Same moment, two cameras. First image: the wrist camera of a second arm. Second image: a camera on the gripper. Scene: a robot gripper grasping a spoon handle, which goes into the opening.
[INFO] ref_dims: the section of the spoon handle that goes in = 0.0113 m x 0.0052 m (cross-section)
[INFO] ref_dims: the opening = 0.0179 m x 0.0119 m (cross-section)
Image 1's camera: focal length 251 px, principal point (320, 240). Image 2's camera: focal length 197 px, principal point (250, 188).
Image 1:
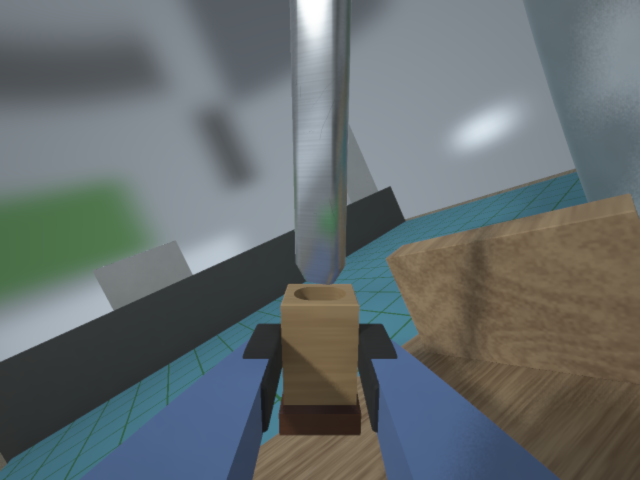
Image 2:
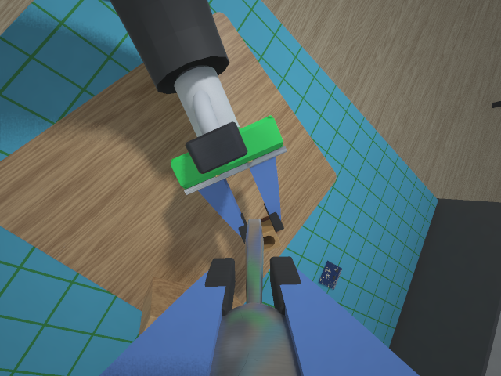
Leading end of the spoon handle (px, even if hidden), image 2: (254, 220)
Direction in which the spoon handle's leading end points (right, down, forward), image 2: [0.02, -0.08, 1.00]

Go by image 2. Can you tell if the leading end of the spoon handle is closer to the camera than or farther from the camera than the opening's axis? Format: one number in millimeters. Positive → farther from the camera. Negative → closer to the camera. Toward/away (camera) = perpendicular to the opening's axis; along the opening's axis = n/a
-28
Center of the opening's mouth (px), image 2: (266, 242)
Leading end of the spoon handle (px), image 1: (319, 280)
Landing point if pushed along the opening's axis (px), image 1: (319, 341)
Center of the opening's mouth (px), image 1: (320, 293)

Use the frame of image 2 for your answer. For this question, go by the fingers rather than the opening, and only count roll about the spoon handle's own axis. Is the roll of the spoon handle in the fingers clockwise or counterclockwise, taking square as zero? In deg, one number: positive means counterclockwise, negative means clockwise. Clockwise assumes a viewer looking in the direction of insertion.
0

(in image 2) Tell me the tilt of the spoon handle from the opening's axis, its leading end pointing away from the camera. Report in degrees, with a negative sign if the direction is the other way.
3

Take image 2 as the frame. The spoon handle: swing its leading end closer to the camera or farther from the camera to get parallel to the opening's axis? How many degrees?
3° closer

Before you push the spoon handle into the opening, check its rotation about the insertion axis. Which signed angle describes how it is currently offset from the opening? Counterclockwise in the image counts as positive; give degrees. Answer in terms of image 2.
-22°
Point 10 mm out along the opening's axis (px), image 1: (320, 265)
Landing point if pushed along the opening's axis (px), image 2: (254, 215)
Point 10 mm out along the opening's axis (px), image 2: (266, 246)

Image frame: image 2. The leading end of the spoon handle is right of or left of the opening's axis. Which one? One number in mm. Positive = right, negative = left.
-8

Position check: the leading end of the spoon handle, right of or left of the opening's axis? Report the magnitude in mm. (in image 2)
8 mm left
